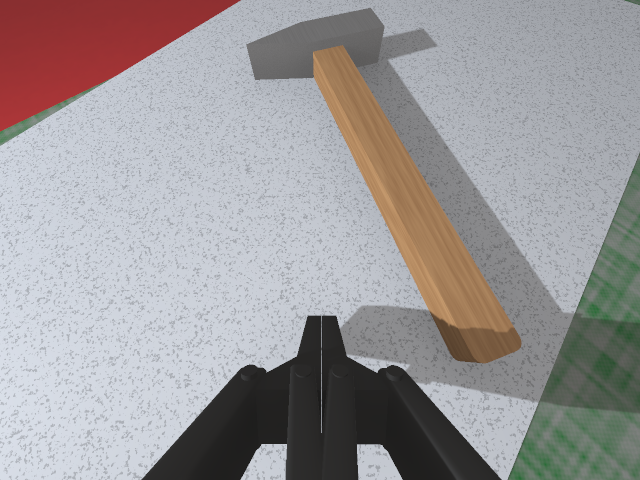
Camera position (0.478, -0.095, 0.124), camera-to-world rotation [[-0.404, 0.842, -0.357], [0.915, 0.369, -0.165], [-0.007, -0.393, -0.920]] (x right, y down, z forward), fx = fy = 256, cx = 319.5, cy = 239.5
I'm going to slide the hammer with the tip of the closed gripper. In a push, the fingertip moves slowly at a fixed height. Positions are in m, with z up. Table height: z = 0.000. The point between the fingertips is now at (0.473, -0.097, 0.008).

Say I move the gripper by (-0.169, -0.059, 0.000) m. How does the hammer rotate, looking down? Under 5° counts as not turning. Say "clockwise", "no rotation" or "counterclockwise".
counterclockwise
